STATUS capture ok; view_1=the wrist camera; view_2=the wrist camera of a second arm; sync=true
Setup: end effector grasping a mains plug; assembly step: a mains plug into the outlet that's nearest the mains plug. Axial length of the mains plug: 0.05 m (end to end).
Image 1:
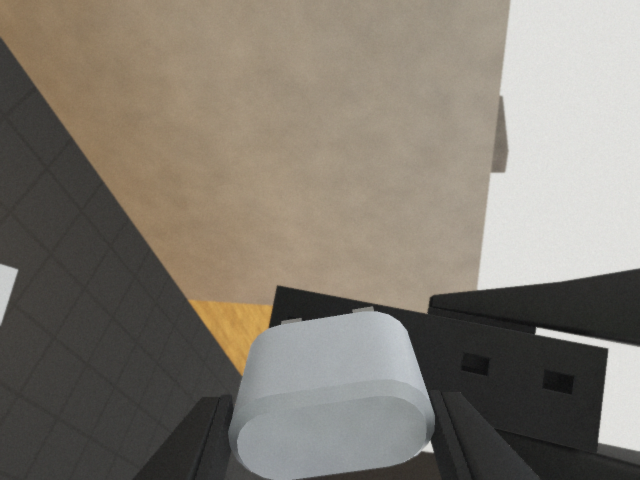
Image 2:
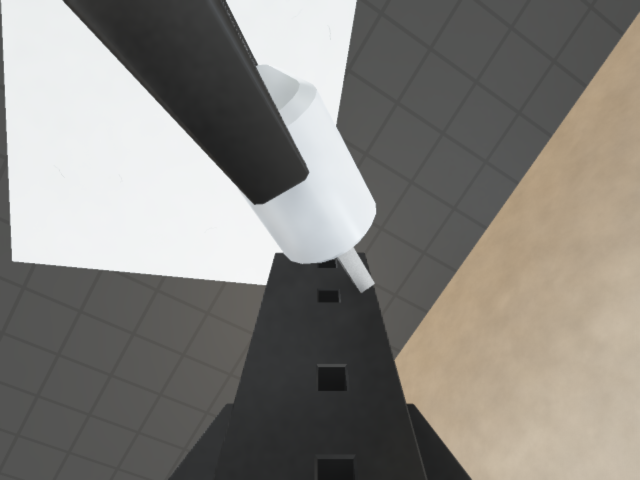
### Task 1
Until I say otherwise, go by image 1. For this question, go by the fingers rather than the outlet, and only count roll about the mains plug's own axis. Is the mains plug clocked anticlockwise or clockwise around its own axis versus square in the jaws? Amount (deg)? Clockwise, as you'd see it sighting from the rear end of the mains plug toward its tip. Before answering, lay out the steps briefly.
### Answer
Across its tip, its midline runs from (283, 325) to (373, 311)
Square in the fingers, that would run from (282, 319) to (374, 317)
So it's rolled about 9° anticlockwise
Answer: Anticlockwise, 9°
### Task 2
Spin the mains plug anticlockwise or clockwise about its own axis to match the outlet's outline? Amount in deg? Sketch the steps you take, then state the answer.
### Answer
Across its tip, its midline runs from (283, 325) to (373, 311)
Matched to the outlet, that would run from (282, 313) to (373, 323)
So it's rolled about 18° anticlockwise
Answer: Clockwise, 18°
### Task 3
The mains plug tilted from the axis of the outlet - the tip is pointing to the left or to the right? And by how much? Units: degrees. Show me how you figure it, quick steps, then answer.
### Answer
Tip at (328, 318)
30 mm back along its center line: (329, 380)
If it were straight, that would be at (298, 318)
The difference has a component of 26.2 px to the right
At about 3.91 px/mm, that's 26.2 / 3.91 = 6.7 mm
Its rear end leans asin(6.7 / 30) = 13° that way, so its tip points to the left
Answer: Left, 13°
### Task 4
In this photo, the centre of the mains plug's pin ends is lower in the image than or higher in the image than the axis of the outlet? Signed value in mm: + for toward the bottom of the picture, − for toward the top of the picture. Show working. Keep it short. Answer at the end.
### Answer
Tip at (328, 318), outlet at (328, 333)
Gap along the axis ≈ 4.9 mm
Pushed straight in, it lands at (331, 318)
Its miss has a component of 14.4 px toward the top of the picture
Scale that way ≈ 3.21 px/mm
Offset = 14.4 / 3.21 = 4.5 mm
Answer: -4.5
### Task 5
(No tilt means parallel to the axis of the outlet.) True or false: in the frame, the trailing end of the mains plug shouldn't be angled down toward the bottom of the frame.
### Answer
True
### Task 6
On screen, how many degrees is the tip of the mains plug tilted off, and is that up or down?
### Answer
30°, up
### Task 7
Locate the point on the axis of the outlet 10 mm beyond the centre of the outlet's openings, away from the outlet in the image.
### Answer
(320, 333)
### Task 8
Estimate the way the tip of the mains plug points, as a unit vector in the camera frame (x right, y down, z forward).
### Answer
[0.00, -0.34, 0.94]
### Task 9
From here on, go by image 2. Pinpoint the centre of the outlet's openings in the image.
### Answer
(327, 277)
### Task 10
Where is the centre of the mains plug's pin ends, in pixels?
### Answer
(345, 260)
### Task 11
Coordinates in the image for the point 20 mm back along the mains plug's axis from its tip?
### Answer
(310, 204)
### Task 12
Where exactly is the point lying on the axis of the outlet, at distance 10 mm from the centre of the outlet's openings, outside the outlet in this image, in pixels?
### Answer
(328, 242)
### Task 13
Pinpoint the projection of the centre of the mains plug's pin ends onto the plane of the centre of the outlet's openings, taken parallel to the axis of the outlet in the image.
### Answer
(345, 278)
